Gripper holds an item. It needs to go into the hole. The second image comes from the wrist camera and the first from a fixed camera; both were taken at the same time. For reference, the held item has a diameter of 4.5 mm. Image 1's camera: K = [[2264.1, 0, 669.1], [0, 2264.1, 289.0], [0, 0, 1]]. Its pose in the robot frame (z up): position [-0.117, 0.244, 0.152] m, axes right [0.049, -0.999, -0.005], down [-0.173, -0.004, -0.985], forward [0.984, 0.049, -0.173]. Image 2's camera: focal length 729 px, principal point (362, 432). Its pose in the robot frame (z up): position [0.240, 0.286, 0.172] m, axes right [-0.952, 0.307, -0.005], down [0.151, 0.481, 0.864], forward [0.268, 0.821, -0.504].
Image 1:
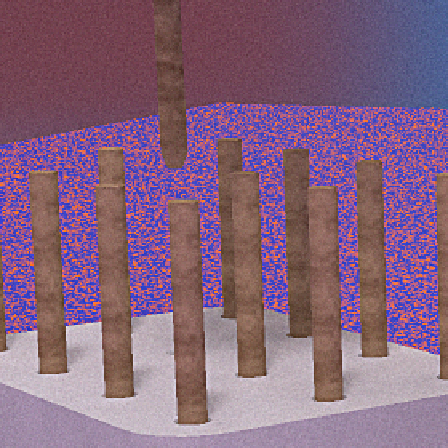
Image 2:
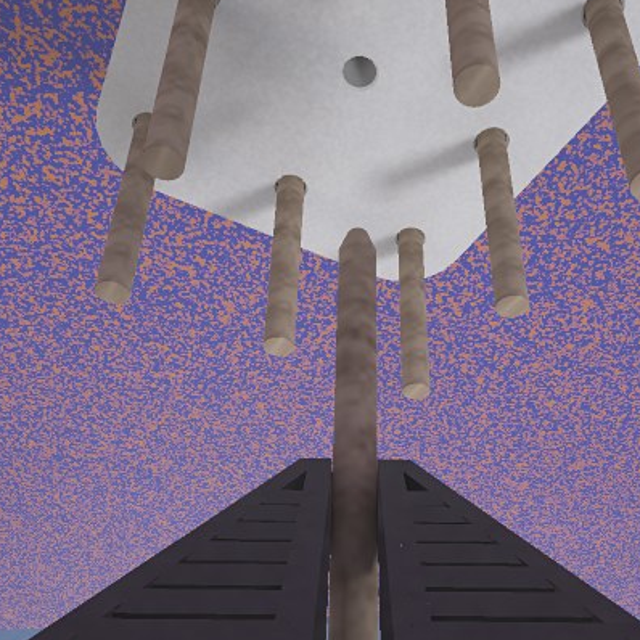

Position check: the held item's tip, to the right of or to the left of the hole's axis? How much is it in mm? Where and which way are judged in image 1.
0.1 mm right
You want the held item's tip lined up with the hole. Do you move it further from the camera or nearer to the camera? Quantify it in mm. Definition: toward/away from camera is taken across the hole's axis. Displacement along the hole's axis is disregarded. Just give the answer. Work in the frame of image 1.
0.0 mm
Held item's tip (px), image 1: (175, 167)
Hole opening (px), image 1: (182, 352)
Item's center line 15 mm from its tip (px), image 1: (170, 79)
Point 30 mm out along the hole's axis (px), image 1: (175, 179)
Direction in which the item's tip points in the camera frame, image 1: [0.01, 0.99, 0.17]
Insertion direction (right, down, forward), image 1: [0.00, 0.98, 0.17]
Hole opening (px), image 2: (359, 73)
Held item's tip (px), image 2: (357, 235)
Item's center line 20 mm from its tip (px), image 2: (356, 371)
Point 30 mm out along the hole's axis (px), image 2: (357, 224)
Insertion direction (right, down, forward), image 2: [0.00, -0.86, 0.50]
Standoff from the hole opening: 32.0 mm
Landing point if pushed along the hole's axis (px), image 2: (359, 73)
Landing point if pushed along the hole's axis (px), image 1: (182, 352)
